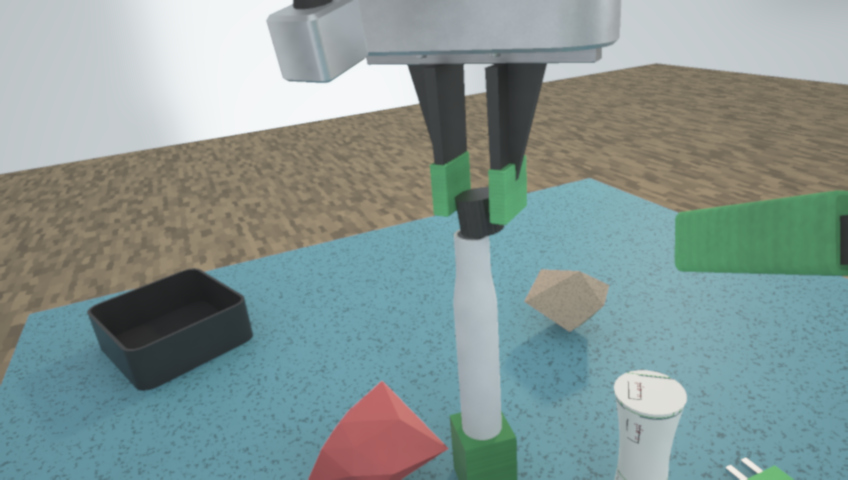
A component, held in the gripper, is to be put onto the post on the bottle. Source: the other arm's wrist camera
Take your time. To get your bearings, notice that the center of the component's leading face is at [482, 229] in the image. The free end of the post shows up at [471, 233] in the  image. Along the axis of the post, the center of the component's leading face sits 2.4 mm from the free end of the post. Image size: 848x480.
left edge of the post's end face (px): [453, 234]
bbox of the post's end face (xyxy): [453, 226, 488, 240]
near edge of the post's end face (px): [471, 240]
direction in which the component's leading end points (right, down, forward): [0.19, 0.92, 0.34]
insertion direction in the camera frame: [0.08, 0.91, 0.41]
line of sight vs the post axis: 66.3°
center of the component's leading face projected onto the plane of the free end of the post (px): [482, 234]
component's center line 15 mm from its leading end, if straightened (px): [481, 200]
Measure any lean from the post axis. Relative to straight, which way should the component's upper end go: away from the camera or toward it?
Its upper end should go toward the camera.
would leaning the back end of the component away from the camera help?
no
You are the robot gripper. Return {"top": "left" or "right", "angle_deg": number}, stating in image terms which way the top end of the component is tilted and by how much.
{"top": "left", "angle_deg": 6.2}
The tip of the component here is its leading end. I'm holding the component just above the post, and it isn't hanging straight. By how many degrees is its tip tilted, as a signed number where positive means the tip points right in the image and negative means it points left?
6.2°
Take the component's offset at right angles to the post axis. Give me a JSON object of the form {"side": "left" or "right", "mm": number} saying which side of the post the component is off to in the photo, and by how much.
{"side": "right", "mm": 6}
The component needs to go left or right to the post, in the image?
Left
